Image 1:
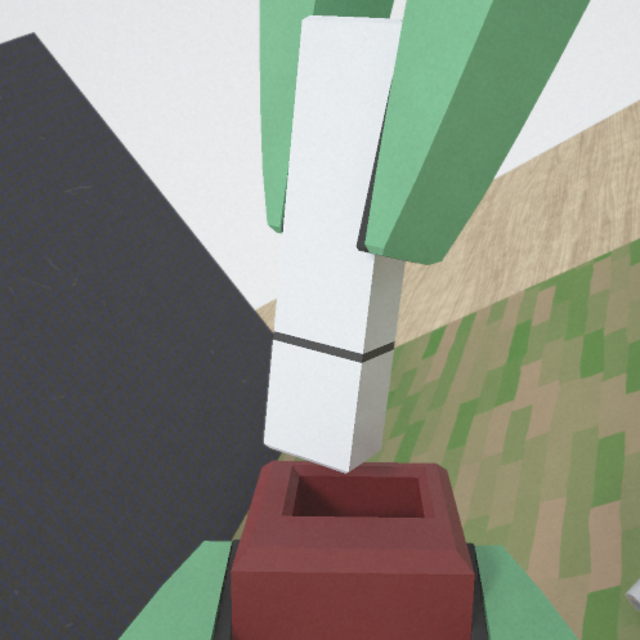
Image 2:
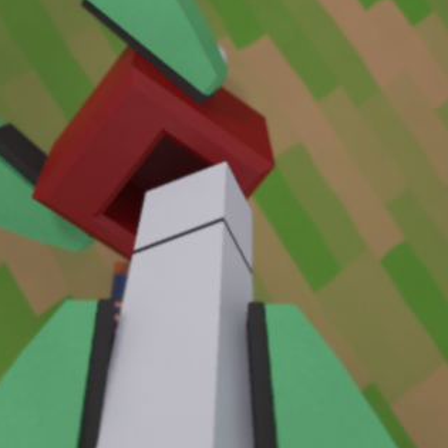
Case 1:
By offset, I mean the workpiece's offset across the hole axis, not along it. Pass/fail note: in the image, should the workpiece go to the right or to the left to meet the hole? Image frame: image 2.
To the left
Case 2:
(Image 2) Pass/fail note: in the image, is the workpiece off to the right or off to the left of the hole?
Off to the right
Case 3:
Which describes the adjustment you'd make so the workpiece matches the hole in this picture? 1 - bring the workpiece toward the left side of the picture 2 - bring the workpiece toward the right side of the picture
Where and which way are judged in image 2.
1
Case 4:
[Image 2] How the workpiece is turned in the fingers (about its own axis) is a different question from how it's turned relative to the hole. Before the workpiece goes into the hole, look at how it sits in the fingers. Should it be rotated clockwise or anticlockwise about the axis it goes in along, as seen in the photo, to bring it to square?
It should be rotated clockwise.
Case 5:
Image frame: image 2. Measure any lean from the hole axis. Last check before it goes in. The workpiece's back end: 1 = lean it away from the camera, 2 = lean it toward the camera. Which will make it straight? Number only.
2
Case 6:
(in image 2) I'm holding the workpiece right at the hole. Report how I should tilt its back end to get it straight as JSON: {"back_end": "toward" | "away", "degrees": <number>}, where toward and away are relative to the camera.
{"back_end": "toward", "degrees": 5}
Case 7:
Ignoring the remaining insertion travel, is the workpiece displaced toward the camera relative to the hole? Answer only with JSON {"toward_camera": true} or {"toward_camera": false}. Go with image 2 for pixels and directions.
{"toward_camera": true}
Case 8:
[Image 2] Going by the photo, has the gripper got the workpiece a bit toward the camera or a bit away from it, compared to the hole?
A bit toward the camera, 3.1 mm.
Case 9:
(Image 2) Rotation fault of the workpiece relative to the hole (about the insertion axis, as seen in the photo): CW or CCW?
CW
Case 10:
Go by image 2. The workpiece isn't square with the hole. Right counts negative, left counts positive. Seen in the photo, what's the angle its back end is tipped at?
3°
